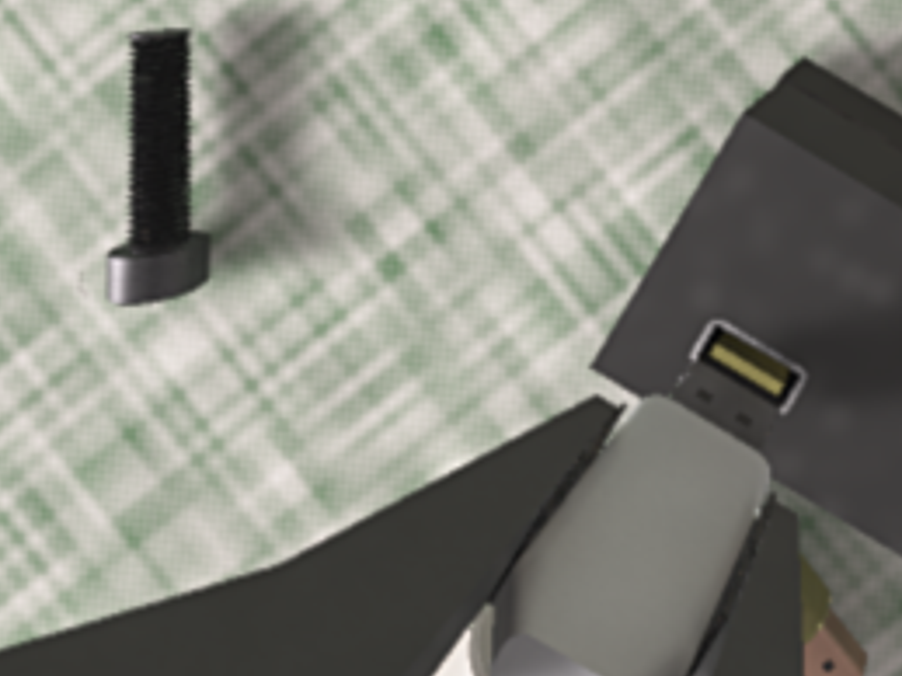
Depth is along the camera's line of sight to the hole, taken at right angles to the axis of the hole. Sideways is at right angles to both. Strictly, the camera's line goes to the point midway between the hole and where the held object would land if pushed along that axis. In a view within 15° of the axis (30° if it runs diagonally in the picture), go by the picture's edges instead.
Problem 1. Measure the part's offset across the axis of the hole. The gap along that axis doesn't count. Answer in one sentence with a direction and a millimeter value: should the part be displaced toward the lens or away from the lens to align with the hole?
It should be displaced 2.5 mm toward the lens.
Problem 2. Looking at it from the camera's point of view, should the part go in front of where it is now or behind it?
front
